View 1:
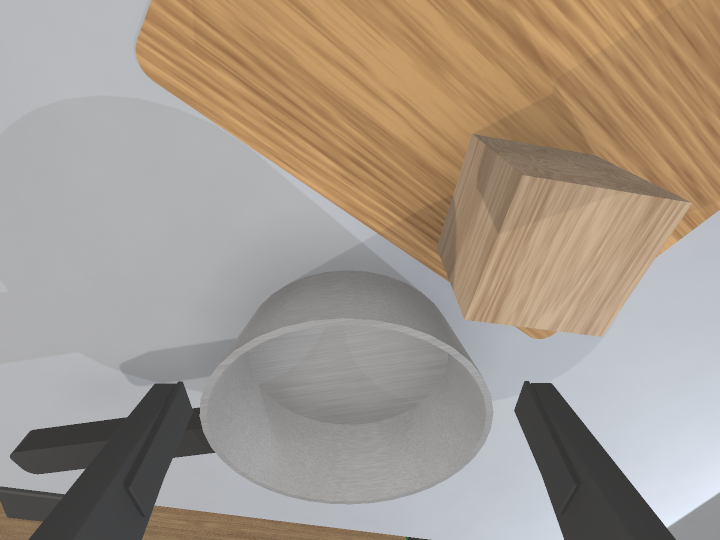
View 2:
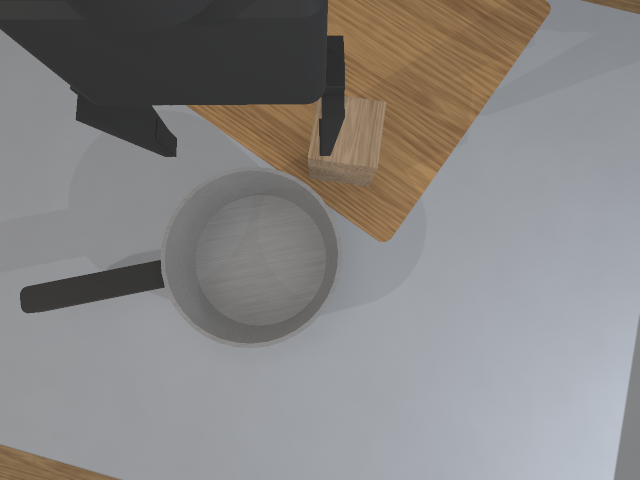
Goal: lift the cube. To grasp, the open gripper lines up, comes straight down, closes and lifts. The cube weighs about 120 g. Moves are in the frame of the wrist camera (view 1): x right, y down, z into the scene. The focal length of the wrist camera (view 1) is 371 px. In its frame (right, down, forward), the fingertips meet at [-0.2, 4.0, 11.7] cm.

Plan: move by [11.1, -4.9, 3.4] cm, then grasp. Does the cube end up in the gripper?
No
